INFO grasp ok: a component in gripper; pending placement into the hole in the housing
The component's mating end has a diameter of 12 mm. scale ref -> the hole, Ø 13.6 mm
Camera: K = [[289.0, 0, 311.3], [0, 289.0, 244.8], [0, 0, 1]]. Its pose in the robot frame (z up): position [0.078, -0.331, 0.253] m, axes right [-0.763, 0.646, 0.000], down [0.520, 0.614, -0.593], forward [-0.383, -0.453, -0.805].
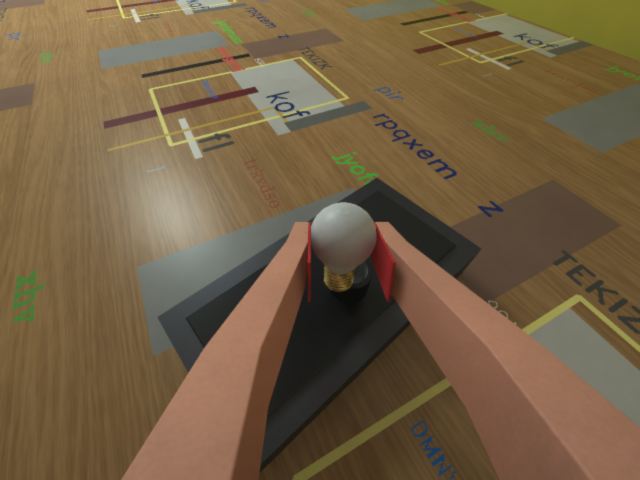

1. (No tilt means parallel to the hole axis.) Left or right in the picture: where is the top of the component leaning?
Left
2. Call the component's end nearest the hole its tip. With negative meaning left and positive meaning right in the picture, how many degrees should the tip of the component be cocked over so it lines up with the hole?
-2°
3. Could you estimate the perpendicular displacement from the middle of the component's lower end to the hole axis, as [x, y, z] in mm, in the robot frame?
[-8.4, -0.4, 0.0]
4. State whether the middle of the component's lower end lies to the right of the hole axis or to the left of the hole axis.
Left
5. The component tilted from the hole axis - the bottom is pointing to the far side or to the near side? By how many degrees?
6° to the near side
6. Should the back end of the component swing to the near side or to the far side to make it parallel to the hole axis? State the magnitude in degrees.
6° to the near side
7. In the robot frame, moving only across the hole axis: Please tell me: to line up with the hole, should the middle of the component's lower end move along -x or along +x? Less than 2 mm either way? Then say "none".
-x
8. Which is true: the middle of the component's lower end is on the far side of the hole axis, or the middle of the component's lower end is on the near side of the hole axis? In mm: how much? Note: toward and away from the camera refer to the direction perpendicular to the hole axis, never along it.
7.0 mm to the near side
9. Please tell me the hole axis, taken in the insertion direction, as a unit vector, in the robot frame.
[0.00, 0.00, -1.00]
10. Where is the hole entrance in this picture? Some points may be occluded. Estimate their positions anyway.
(352, 269)
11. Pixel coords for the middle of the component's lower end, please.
(338, 280)
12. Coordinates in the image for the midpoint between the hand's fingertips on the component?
(341, 239)
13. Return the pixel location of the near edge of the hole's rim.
(349, 283)
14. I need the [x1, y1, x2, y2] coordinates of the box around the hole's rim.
[336, 256, 367, 283]
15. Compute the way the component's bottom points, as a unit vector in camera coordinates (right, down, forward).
[0.01, 0.68, 0.73]
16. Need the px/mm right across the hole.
2.4
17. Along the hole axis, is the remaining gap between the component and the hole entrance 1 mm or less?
Yes
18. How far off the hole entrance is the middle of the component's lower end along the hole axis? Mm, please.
0.8 mm
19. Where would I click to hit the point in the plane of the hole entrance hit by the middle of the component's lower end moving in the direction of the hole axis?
(338, 281)
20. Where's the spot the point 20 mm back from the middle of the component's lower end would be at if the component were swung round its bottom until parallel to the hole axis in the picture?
(342, 252)
